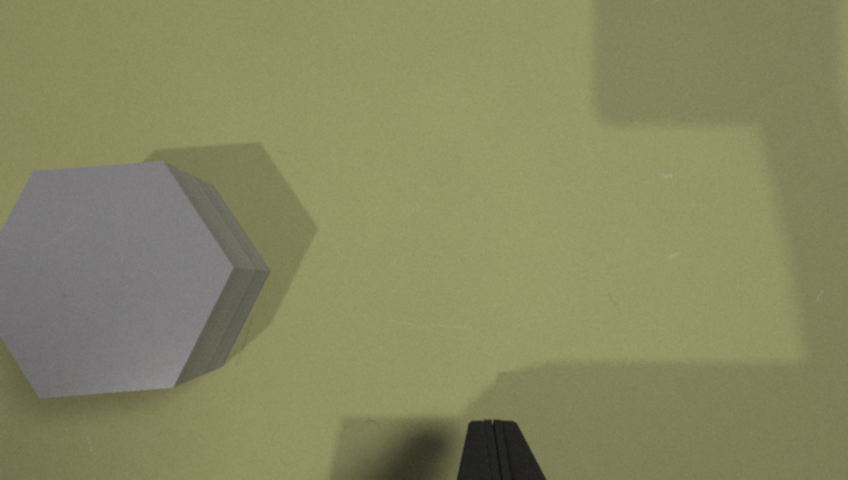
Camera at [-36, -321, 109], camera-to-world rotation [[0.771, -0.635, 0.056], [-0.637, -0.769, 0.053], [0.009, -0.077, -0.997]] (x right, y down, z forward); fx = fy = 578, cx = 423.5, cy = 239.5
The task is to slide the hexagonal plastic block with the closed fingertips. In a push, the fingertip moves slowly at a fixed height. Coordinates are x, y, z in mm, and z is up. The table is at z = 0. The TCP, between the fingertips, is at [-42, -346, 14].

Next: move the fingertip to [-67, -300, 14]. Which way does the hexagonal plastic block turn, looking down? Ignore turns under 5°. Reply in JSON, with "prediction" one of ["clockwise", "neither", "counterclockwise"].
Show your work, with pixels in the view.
The push goes from [491, 429] to [195, 307].
In the view, it goes mostly left.
The center of mass is at [137, 278]. Projected to the push's height, it's at [129, 278].
The push's line passes through the center of mass.
Pushing left, through the center of mass, slides it with almost no turn.
Answer: {"prediction": "neither"}

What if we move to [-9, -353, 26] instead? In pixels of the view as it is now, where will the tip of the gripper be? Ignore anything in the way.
[710, 333]

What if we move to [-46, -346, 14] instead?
[471, 446]

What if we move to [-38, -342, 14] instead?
[497, 392]
